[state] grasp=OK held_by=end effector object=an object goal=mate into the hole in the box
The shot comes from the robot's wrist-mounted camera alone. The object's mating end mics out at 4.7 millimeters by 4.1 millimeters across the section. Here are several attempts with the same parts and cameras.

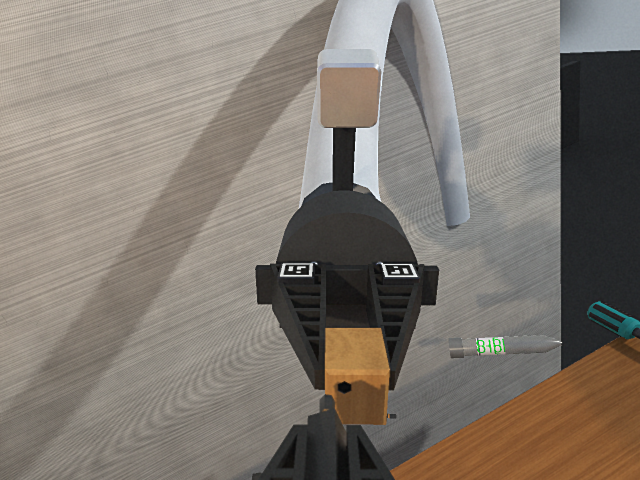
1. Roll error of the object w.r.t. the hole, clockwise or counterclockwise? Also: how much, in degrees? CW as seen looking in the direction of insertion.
Counterclockwise, 21°
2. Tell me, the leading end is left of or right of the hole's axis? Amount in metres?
Left, 0.005 m
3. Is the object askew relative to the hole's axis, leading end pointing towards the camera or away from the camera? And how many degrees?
0°
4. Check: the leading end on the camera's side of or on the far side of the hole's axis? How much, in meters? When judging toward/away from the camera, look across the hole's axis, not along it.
Camera's side, 0.003 m
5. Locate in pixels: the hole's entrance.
[344, 387]
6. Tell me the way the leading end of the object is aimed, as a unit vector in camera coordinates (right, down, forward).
[0.02, -0.35, 0.94]

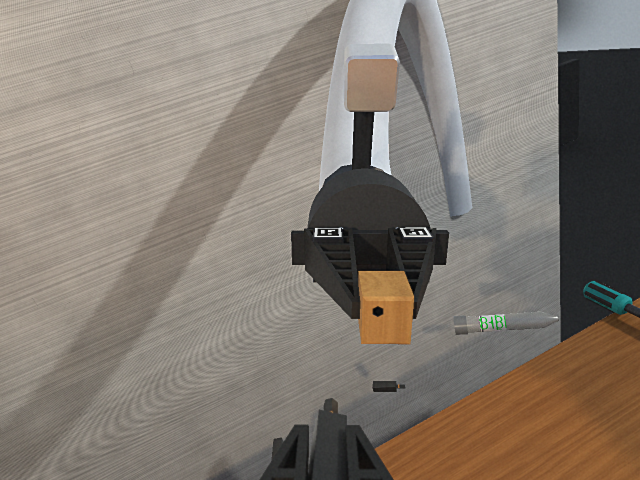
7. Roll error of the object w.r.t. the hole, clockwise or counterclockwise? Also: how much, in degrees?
Clockwise, 12°
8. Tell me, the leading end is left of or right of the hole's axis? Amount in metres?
Left, 0.020 m
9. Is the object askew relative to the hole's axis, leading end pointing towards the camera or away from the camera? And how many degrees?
Away, 5°
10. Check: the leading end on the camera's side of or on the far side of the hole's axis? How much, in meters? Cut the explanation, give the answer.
Far side, 0.001 m
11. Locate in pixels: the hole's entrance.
[377, 311]
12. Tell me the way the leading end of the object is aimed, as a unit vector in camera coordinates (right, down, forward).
[0.06, -0.27, 0.96]

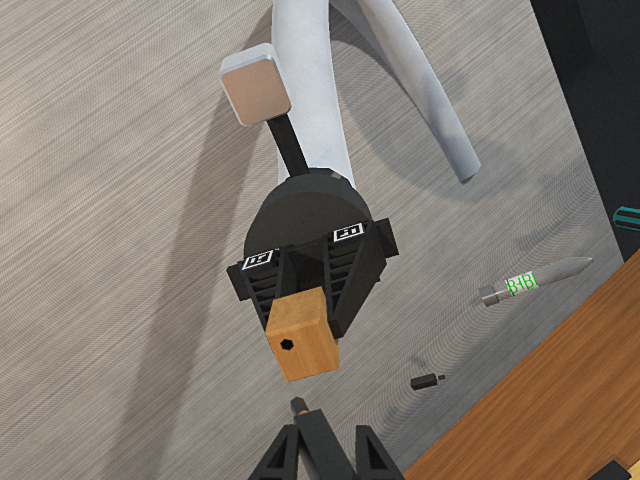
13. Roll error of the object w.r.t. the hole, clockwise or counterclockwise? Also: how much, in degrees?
Clockwise, 18°
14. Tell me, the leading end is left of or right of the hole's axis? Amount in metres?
Right, 0.005 m
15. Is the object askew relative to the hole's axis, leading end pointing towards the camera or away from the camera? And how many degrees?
Away, 4°
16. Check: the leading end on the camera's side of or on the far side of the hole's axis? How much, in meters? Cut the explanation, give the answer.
Far side, 0.002 m
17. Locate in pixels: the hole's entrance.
[287, 344]
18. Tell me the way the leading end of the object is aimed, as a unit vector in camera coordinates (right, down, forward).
[-0.36, -0.32, 0.88]

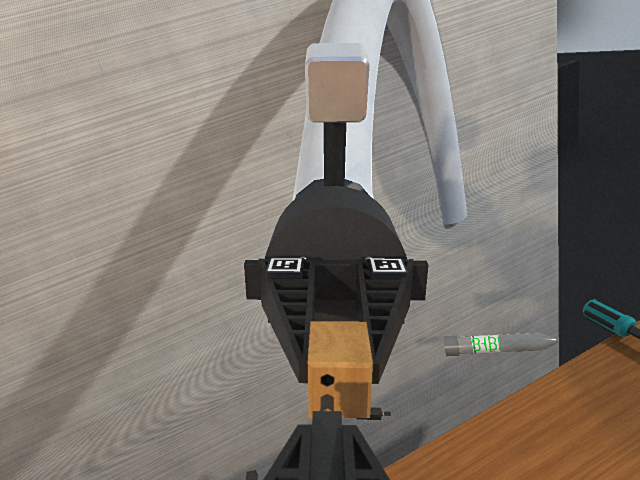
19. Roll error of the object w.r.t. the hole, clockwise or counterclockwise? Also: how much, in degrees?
0°
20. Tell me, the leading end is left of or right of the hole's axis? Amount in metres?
0.000 m
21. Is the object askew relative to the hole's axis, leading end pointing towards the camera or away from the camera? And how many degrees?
0°
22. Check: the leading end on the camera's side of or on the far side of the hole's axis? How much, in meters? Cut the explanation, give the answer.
0.000 m
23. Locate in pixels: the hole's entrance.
[327, 380]
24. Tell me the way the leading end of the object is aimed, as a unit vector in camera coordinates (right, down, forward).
[0.02, -0.35, 0.94]

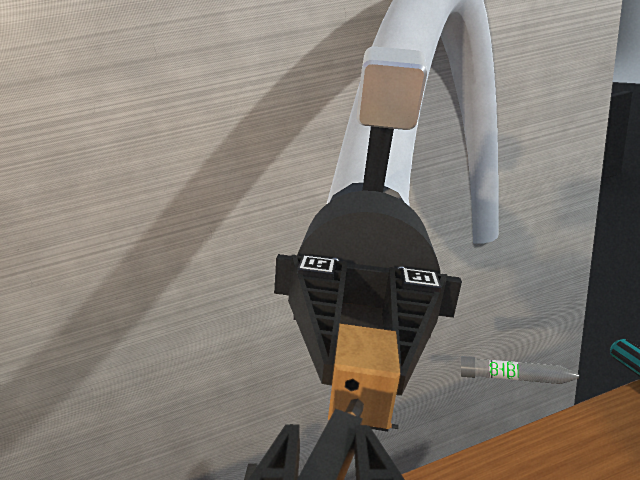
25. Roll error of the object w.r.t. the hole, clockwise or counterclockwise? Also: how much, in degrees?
0°
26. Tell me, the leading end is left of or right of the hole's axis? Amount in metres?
Right, 0.002 m
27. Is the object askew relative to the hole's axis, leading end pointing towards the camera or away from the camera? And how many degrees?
Away, 2°
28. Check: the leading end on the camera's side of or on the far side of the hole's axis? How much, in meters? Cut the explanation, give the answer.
0.000 m
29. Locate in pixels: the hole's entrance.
[351, 385]
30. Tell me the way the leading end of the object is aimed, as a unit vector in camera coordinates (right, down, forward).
[0.37, -0.29, 0.88]

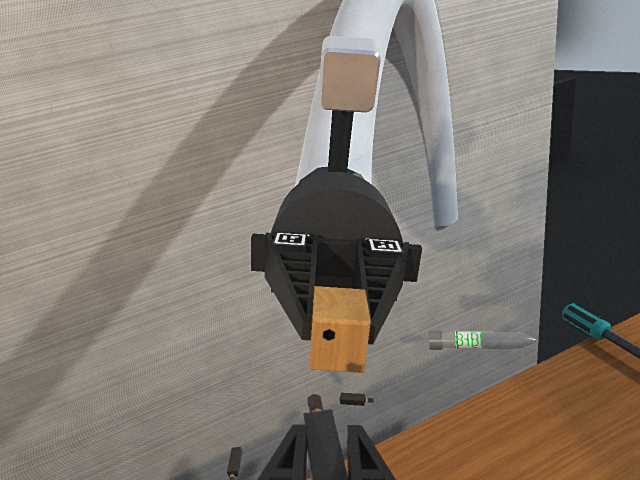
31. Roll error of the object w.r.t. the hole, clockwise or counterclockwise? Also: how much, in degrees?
Counterclockwise, 7°
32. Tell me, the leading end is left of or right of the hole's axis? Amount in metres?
Left, 0.005 m
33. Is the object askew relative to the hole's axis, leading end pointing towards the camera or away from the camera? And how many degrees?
Towards, 1°
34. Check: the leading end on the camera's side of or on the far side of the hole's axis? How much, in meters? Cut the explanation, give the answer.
Far side, 0.005 m
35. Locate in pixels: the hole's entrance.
[328, 335]
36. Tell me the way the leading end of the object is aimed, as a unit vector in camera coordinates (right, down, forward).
[-0.14, -0.36, 0.92]

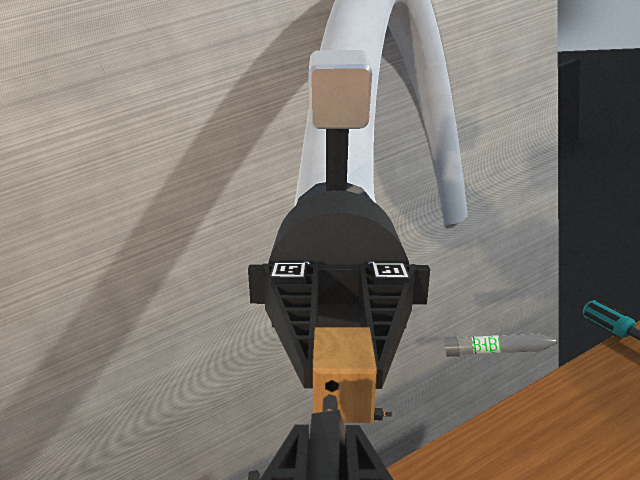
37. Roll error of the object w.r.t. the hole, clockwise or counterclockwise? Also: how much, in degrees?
Counterclockwise, 13°
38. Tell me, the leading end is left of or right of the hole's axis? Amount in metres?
0.000 m
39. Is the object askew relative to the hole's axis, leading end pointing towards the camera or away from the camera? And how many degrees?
0°
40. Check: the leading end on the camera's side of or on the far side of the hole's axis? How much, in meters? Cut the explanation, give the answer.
Camera's side, 0.004 m
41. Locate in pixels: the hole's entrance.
[331, 386]
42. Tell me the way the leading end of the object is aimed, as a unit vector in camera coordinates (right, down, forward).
[0.05, -0.35, 0.94]
